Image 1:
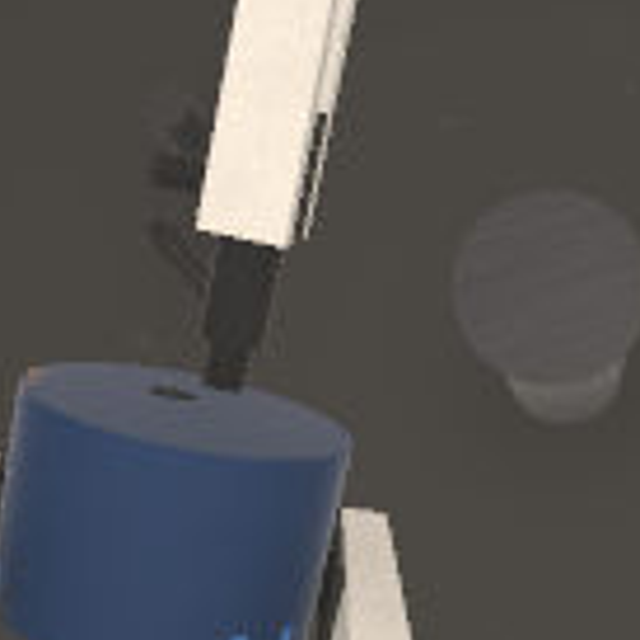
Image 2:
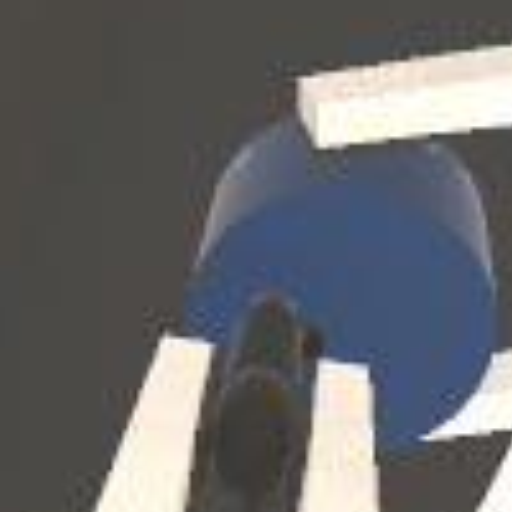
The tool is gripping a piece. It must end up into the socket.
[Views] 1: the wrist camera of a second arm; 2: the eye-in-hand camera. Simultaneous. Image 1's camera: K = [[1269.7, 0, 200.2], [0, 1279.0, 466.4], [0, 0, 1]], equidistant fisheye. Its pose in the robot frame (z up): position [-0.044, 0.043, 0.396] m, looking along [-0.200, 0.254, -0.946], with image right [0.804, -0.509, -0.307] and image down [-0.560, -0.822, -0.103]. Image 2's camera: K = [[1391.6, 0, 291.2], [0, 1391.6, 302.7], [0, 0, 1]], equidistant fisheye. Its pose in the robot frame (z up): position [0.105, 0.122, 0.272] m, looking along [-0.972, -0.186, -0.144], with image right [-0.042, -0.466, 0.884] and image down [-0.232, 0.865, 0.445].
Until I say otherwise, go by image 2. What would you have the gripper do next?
Move the piece 4.0 mm to the right and 5.5 mm further from the camera. Then guide it straight in.
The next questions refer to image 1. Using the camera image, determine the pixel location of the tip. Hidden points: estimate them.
(222, 386)
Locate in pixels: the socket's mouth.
(172, 393)
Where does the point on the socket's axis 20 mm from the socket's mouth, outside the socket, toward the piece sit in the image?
(202, 234)
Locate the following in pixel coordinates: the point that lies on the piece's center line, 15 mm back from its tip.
(245, 270)
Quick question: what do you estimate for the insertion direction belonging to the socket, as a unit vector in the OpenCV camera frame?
[-0.19, 0.95, 0.26]
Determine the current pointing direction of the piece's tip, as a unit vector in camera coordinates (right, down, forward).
[-0.19, 0.95, 0.26]
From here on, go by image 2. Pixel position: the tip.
(273, 307)
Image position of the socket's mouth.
(299, 342)
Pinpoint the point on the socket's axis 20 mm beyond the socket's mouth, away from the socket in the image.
(289, 429)
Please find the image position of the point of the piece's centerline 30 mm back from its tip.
(252, 443)
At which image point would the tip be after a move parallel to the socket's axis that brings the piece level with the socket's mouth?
(274, 302)
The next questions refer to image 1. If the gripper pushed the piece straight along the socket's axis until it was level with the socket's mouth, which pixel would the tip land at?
(220, 397)
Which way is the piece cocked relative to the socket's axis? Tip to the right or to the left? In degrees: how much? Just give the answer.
0 degrees
